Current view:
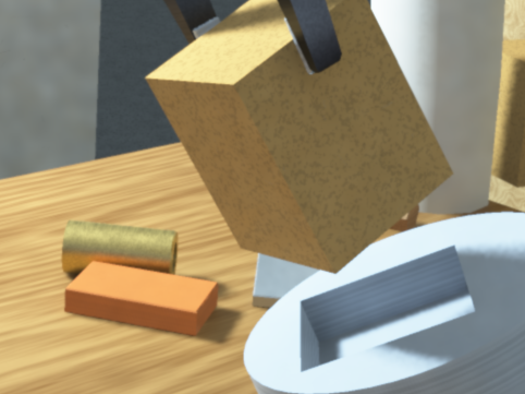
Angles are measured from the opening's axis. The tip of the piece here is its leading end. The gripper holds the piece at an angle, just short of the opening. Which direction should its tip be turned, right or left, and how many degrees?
Left, 4 degrees
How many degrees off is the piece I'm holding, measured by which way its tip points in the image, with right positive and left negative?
4°
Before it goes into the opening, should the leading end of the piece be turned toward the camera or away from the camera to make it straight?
toward
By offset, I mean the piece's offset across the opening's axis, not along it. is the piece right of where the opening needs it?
yes
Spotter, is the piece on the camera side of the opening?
No
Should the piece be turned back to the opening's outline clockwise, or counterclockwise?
clockwise
